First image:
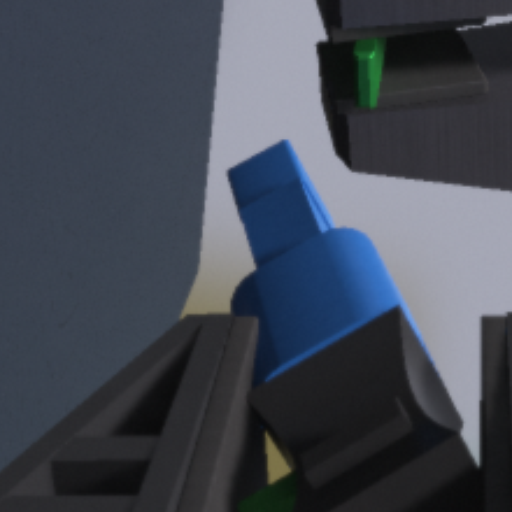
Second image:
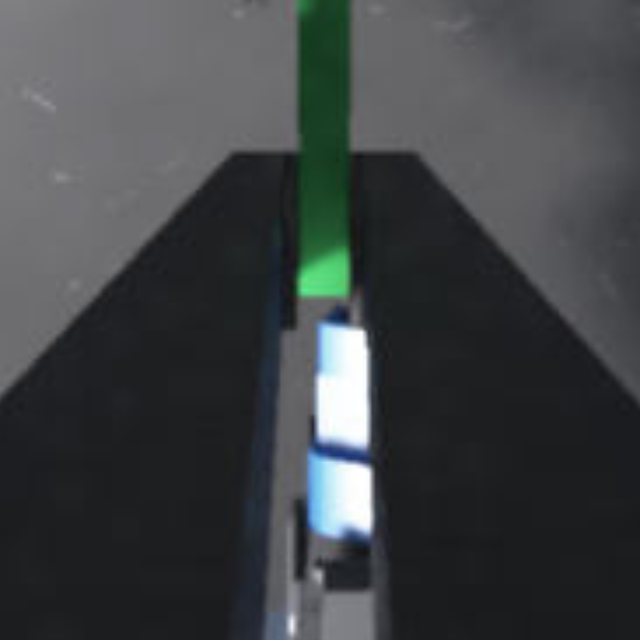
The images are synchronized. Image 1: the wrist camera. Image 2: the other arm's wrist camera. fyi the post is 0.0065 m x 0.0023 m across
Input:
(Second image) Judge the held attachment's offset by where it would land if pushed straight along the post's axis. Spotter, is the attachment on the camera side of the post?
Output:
No
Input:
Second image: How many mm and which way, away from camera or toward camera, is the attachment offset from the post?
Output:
7.5 mm away from the camera.
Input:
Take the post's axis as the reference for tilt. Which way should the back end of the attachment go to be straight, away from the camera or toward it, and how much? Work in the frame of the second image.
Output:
Away from the camera, 19 degrees.
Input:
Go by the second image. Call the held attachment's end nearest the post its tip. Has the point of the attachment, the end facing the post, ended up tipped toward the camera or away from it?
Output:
Away from it
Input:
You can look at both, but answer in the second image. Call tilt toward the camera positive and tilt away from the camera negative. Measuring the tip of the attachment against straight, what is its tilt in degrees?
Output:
-19°
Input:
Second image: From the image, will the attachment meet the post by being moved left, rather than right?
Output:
Yes
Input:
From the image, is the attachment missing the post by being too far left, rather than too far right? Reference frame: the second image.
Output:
No
